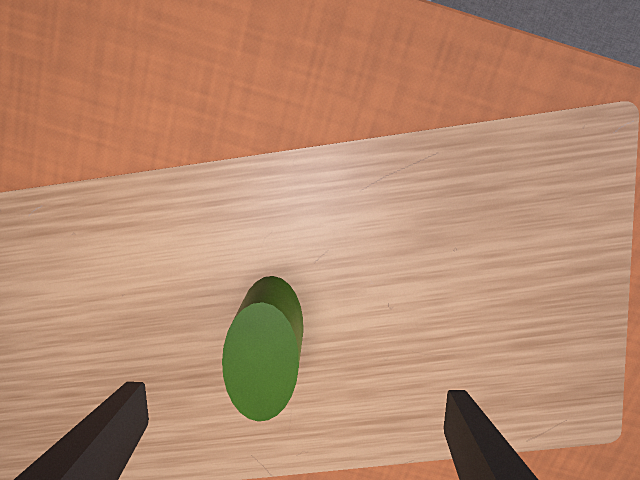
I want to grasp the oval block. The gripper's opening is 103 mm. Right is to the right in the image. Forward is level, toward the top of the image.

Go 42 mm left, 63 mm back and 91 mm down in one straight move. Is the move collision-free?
Yes
